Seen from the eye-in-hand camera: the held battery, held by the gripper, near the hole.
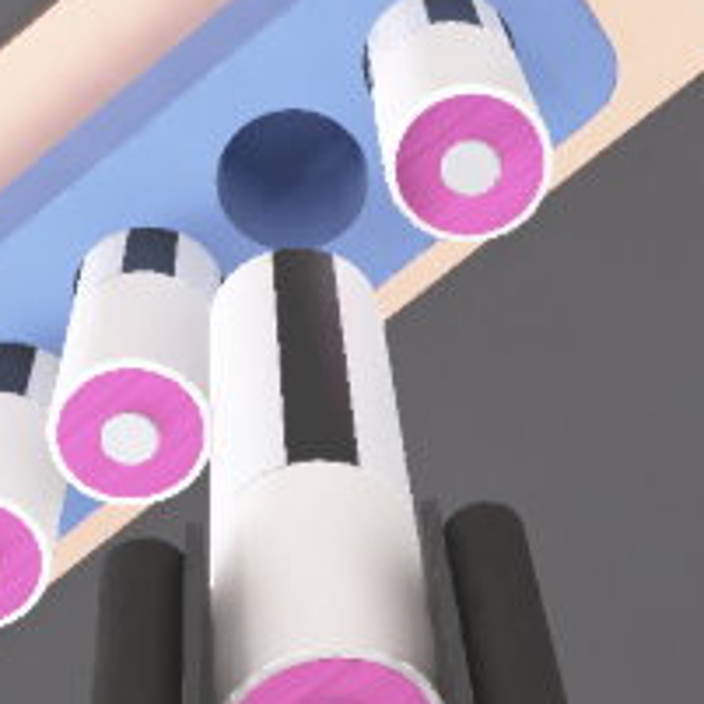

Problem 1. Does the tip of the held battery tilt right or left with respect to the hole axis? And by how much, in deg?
left, 1 degree
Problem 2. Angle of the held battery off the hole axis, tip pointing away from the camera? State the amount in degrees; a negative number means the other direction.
-6
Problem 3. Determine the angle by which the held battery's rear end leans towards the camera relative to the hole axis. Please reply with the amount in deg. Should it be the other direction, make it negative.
-6
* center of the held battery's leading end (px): [295, 321]
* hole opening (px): [292, 181]
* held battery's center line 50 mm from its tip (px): [321, 619]
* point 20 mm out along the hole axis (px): [295, 239]
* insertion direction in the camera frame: [-0.12, -0.34, 0.93]
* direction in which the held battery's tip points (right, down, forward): [-0.14, -0.43, 0.89]
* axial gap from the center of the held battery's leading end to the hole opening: 44.0 mm
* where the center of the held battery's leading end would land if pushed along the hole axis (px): [290, 178]
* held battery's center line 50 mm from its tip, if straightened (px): [305, 571]
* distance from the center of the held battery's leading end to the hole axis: 0.5 mm
